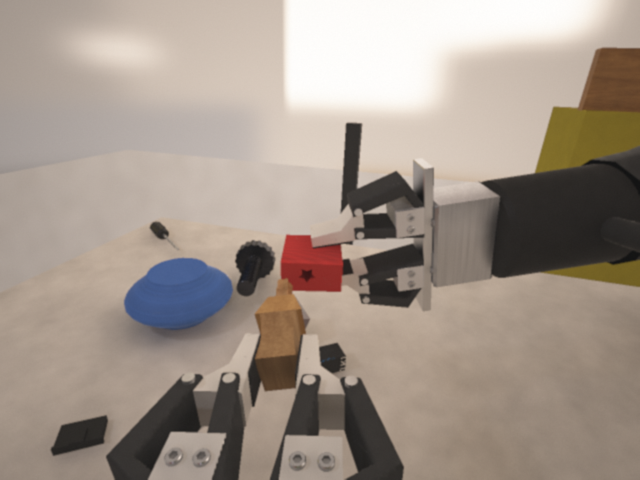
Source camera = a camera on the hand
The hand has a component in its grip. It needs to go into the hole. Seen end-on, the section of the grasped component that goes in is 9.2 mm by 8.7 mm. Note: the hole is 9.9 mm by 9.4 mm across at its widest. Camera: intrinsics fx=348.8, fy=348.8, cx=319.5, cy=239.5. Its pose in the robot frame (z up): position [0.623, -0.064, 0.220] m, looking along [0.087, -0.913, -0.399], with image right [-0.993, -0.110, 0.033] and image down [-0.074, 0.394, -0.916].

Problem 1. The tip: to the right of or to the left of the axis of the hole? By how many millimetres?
12.3 mm left
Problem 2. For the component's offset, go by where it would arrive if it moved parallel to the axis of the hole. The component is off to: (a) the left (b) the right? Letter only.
a
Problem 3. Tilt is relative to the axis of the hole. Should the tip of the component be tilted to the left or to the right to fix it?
The tip should be tilted to the right.
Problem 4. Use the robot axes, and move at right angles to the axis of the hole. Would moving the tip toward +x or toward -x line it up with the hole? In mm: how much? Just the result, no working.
12.3 mm -x
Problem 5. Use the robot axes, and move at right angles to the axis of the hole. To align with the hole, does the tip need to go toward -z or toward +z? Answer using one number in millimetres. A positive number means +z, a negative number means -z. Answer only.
0.1
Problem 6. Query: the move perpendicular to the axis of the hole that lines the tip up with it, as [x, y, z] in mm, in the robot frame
[-12.3, -1.3, 0.1]
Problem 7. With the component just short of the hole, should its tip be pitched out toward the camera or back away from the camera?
Back away from the camera
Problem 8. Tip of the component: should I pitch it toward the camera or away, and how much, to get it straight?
Away, 6.5°
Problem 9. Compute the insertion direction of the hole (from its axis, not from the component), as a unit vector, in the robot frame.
[0.10, -0.99, 0.07]
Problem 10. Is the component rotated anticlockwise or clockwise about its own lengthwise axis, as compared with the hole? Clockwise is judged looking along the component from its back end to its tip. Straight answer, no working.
Anticlockwise
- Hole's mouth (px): (306, 275)
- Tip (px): (284, 282)
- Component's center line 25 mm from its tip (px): (282, 315)
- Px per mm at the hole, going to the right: 1.7
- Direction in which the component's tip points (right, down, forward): [-0.05, -0.57, 0.82]
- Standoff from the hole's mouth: 7.4 mm
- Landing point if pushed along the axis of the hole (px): (285, 274)
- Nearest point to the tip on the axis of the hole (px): (306, 282)
